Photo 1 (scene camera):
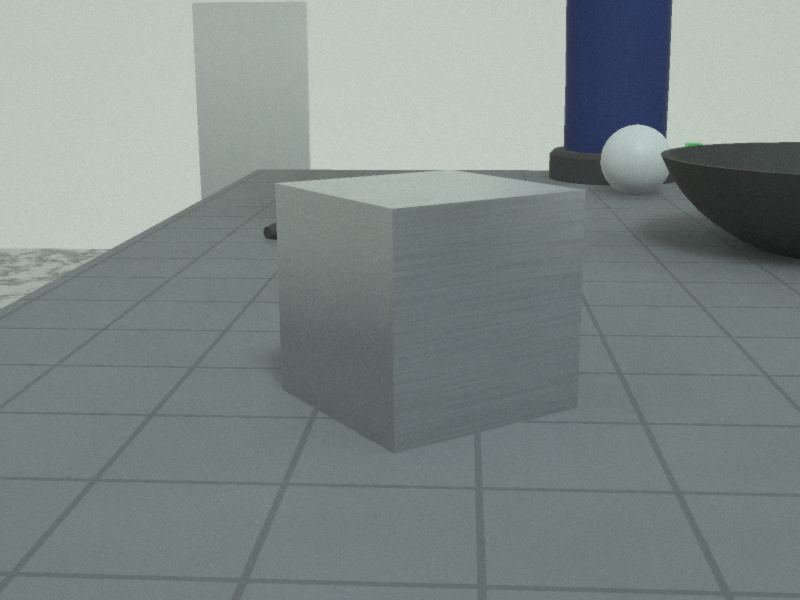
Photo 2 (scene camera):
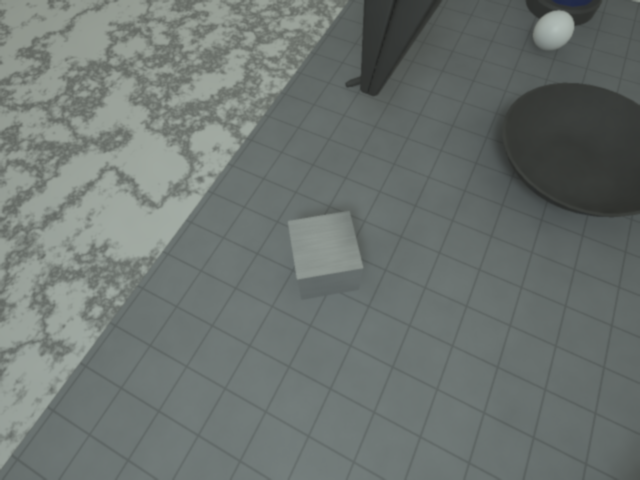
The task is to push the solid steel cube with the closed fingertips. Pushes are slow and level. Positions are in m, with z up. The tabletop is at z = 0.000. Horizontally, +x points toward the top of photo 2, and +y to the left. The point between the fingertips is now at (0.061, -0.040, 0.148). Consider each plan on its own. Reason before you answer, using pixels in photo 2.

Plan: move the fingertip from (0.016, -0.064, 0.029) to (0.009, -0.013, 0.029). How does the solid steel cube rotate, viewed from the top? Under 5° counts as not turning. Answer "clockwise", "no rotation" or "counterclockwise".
Center of mass: (324, 256)
Path: (386, 233) to (330, 240)
Looking along the push, its line passes 0.014 m right of the center of mass.
Pushing on the right turns it counterclockwise.
Answer: counterclockwise

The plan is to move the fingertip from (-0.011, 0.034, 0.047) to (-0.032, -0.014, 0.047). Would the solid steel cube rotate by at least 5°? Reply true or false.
Center of mass: (324, 256)
Path: (273, 252) to (332, 276)
Looking along the push, its line passes 0.022 m right of the center of mass.
Pushing on the right turns it counterclockwise.
Answer: true

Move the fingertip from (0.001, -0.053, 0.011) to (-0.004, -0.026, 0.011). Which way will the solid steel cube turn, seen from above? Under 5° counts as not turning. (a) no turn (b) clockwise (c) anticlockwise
Center of mass: (324, 256)
Path: (373, 256) to (344, 261)
Looking along the push, its line passes 0.001 m left of the center of mass.
That leaves almost no lever to turn it.
Answer: a
